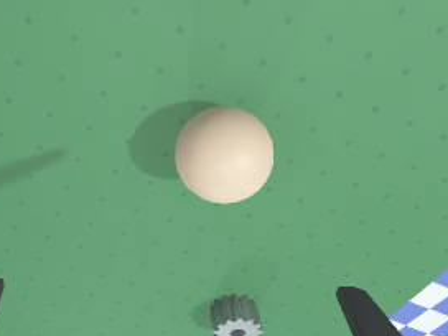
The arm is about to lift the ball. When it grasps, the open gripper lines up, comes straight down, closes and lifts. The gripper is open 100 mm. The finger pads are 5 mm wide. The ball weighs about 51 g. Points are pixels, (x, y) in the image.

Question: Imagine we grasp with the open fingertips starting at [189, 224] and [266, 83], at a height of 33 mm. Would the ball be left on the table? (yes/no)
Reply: no
